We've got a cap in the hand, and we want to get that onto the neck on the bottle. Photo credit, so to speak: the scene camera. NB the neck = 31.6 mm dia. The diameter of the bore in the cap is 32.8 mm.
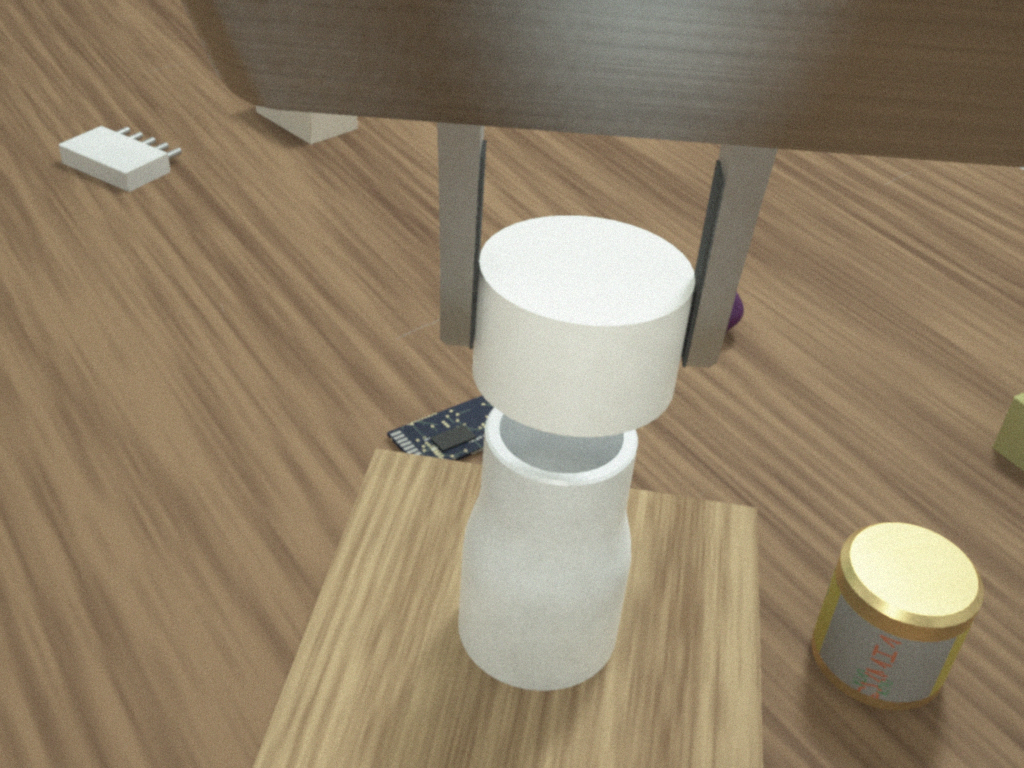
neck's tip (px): (561, 431)
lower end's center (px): (573, 375)
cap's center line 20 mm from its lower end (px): (585, 281)
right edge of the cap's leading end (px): (673, 387)
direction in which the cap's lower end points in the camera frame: [-0.07, 0.81, 0.58]
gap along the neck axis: 2.50 cm
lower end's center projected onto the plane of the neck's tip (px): (560, 475)
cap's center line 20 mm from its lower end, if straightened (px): (584, 283)

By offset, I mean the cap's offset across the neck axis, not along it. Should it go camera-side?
No.

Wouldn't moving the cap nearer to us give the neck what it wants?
No

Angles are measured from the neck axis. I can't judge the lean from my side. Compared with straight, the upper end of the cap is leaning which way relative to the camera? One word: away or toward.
away

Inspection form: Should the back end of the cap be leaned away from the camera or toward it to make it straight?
The back end should be leaned 2° toward the camera.
